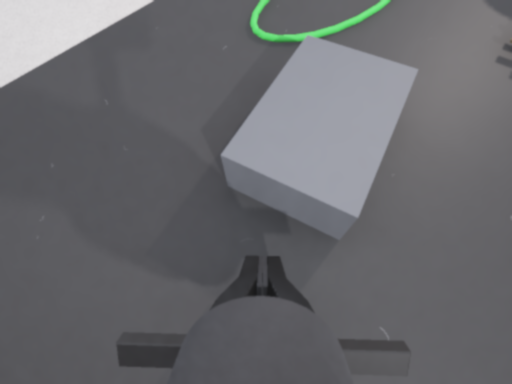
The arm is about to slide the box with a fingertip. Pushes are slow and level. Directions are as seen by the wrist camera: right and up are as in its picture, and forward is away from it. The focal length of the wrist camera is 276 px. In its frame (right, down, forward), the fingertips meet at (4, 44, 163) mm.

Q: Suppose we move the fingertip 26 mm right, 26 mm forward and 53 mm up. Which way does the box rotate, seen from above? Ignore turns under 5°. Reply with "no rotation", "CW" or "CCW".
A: no rotation
